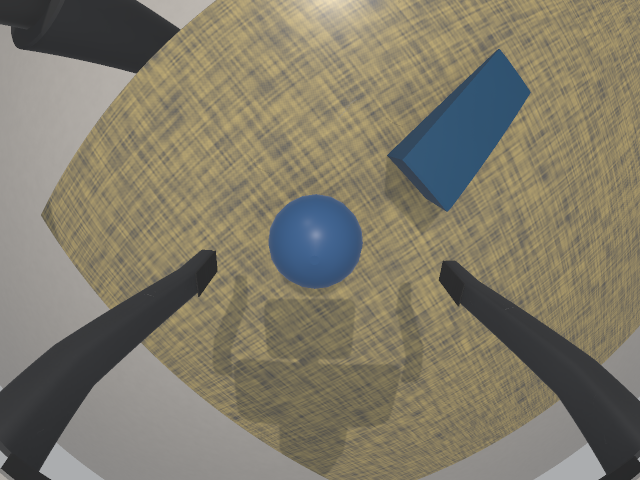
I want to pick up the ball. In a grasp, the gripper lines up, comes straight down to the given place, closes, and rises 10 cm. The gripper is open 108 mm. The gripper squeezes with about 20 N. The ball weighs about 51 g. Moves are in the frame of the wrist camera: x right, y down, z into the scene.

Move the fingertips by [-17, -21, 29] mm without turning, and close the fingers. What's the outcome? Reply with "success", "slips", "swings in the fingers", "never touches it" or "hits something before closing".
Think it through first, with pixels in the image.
Open fingertips: [207, 221] and [393, 229]
Their height above the table: 31 mm
Way in: clear.
The fingers overlap it by 23 mm from their tips.
Width at the pads: 50 mm
Once gripped, the pads press on it about 20° from head-on.
Weight: about 51 g
Center of mass: [315, 241], 11 mm horizontally from the middle of where it's gripped
The pads can hold that.
Answer: success
